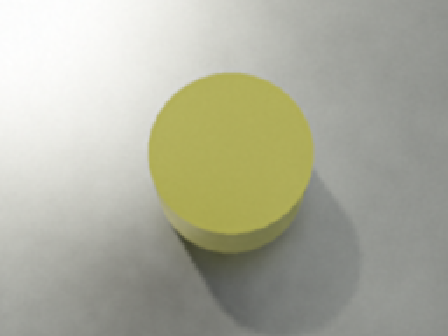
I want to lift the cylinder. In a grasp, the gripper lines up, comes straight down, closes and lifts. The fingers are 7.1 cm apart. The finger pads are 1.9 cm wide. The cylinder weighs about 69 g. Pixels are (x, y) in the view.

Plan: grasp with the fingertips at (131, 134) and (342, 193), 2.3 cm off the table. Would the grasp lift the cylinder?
Yes
